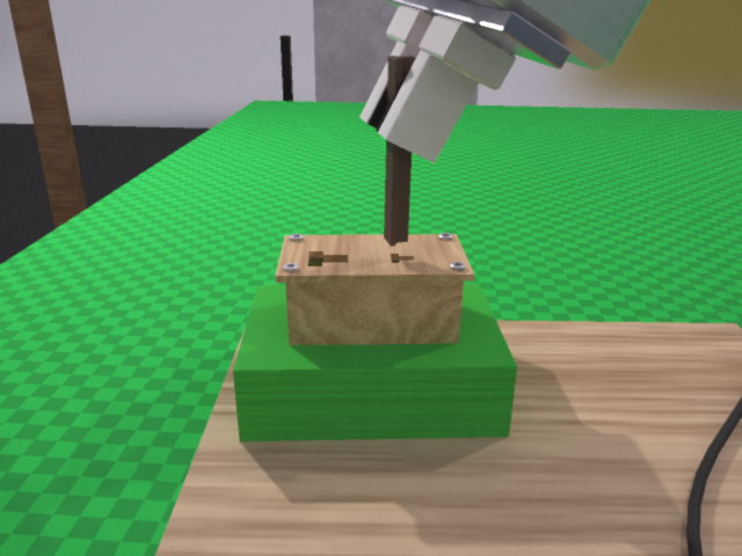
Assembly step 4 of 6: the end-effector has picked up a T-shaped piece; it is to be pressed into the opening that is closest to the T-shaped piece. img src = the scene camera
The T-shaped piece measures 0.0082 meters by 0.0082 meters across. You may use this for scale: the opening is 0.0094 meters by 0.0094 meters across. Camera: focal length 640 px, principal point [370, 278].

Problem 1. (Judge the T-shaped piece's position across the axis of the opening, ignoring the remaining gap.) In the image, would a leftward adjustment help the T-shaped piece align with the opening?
No
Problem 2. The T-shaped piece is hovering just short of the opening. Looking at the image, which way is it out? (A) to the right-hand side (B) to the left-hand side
B
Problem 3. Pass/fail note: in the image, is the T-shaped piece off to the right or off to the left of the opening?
Off to the left
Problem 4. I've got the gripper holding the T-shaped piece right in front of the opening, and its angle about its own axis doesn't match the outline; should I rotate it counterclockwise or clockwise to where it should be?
Rotate it 15° clockwise.
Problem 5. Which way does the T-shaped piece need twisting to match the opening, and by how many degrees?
Clockwise, 15°
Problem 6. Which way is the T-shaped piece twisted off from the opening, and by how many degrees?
Counterclockwise, 15°
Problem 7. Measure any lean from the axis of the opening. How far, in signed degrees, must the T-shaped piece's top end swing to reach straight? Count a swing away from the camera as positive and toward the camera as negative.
+4°
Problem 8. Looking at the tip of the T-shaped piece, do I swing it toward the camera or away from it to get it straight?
Toward
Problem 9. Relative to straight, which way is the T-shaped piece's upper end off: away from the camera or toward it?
Its upper end is off toward the camera.
